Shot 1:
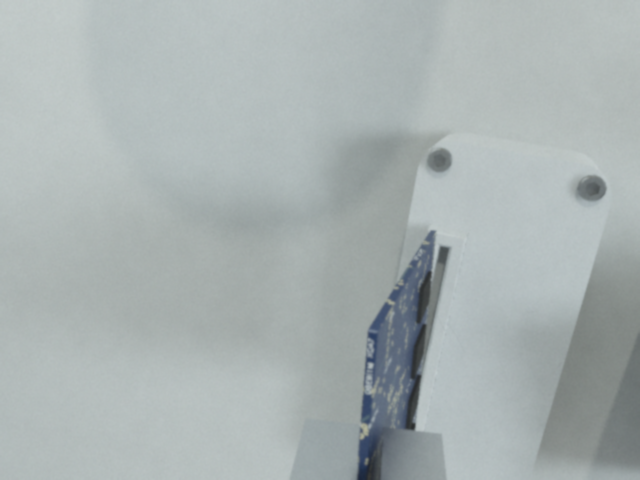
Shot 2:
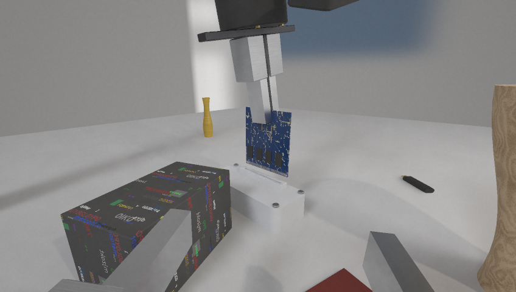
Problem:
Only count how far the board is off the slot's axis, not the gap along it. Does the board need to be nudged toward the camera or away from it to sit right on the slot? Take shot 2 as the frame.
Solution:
Away from it

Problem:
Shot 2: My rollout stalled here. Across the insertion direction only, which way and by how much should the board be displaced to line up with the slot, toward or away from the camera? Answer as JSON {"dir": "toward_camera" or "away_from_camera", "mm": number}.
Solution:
{"dir": "away_from_camera", "mm": 5.0}

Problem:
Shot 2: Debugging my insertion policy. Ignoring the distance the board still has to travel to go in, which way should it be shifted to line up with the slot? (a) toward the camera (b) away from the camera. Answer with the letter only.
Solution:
b

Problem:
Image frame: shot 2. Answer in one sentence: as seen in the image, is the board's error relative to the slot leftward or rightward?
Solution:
Its error is rightward.

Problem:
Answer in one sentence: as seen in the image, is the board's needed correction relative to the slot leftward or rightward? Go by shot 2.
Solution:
Its needed correction is leftward.

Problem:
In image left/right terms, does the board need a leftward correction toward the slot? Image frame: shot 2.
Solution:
Yes

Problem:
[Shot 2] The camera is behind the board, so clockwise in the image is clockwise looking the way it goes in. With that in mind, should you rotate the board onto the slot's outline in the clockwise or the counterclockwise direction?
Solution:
Rotate it in the clockwise direction.

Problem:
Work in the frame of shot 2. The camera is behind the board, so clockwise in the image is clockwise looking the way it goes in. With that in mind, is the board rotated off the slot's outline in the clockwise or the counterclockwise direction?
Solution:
It's rotated off in the counterclockwise direction.

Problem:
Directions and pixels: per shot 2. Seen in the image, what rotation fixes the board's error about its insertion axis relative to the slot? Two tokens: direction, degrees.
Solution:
clockwise 5
